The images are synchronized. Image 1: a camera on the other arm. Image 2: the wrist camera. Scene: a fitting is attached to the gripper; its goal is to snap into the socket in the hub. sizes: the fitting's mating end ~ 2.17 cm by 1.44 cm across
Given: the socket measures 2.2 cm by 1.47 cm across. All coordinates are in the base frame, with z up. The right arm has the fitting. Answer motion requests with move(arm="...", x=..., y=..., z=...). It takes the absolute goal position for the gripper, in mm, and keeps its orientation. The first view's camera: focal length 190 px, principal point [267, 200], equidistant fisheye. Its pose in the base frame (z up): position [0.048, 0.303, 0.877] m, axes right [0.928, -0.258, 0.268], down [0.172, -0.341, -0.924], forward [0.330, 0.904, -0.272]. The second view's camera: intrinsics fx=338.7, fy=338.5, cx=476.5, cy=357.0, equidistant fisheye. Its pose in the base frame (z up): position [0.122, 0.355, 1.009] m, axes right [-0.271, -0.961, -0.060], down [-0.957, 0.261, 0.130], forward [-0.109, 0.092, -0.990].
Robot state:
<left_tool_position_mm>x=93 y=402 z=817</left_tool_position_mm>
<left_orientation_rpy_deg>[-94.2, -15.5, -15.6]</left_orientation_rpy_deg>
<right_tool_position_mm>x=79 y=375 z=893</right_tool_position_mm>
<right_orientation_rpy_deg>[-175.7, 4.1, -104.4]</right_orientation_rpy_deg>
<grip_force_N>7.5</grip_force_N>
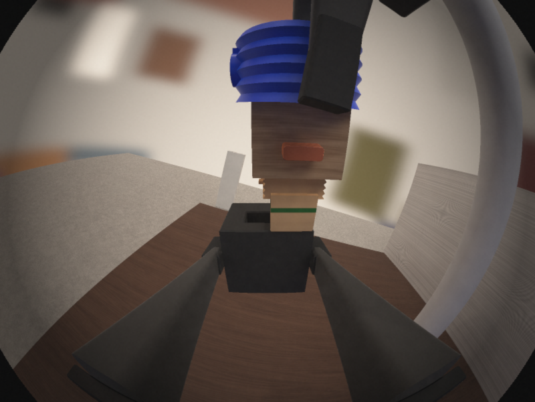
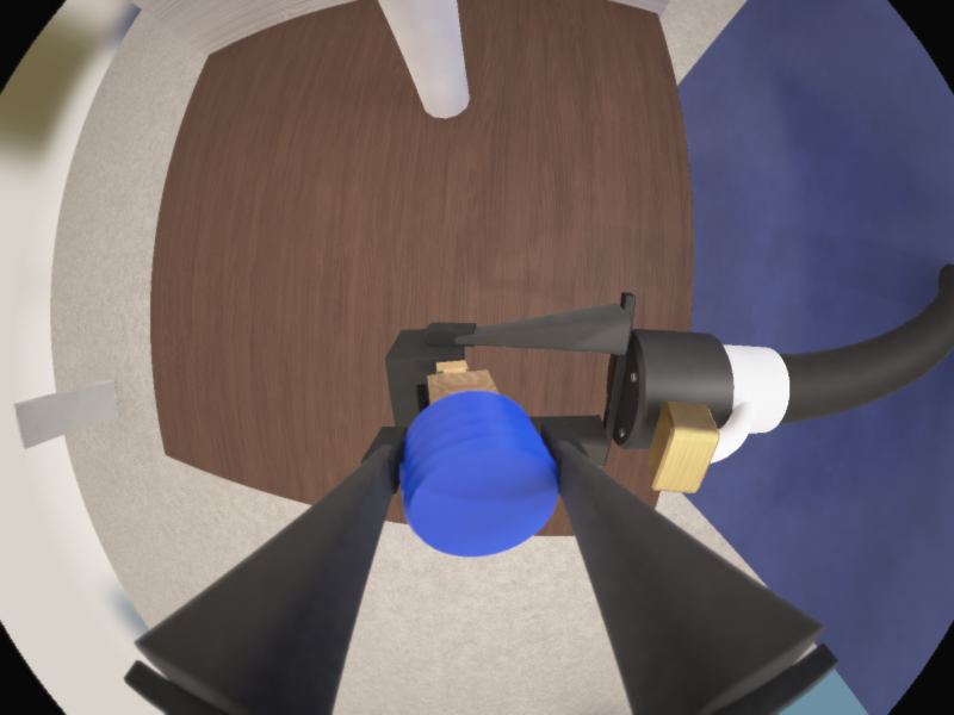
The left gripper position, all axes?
x=93 y=402 z=817

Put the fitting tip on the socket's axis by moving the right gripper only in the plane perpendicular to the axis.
move(arm="right", x=69, y=390, z=890)

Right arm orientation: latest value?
[-175.7, 4.1, -104.4]
